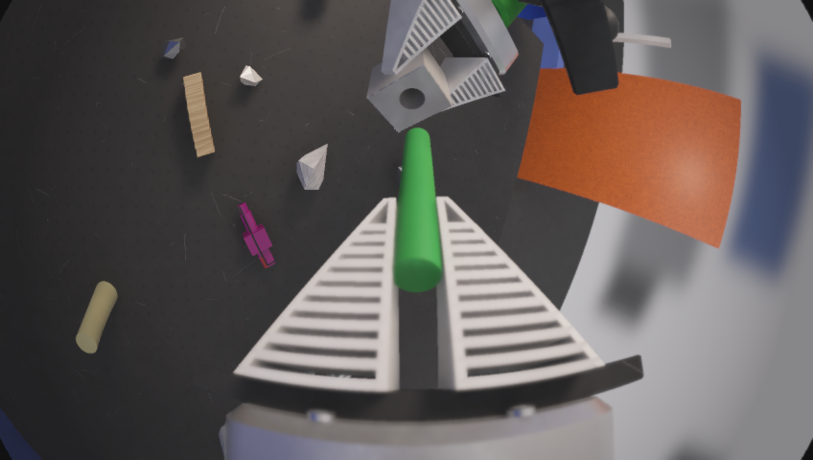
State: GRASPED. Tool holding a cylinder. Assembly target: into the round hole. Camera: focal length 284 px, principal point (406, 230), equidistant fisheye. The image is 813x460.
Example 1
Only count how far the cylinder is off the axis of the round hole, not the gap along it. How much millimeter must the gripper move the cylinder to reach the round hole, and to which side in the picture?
1.6 mm to the left
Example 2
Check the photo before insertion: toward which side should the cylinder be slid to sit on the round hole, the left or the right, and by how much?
The left, 1.6 mm
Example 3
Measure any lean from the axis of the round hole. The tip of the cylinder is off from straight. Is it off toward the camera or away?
away
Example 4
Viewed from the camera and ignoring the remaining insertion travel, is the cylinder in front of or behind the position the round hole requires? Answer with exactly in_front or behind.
behind
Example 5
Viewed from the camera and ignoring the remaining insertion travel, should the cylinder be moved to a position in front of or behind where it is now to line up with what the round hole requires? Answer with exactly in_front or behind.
in_front
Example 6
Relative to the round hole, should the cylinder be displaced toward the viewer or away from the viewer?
Toward the viewer
